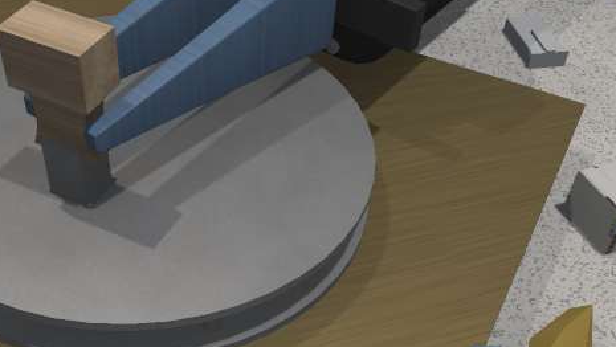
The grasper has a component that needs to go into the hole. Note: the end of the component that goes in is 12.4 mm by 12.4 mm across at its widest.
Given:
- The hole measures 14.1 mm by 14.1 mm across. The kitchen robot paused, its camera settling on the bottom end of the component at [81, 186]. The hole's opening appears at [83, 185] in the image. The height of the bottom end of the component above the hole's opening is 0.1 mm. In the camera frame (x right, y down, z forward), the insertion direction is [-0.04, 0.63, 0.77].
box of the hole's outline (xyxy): [48, 163, 118, 208]
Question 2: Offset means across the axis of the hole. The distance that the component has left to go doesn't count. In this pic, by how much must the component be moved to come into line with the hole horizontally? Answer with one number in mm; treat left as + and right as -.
-0.6 mm
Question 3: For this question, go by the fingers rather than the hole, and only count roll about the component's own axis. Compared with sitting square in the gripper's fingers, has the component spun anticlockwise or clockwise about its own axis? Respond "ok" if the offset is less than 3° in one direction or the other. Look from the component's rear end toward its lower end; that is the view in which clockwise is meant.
anticlockwise
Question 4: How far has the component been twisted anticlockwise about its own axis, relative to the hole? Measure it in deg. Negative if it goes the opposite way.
0
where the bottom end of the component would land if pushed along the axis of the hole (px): [81, 186]
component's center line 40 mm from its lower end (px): [61, 63]
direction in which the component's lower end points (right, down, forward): [-0.04, 0.63, 0.77]
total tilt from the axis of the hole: 0°
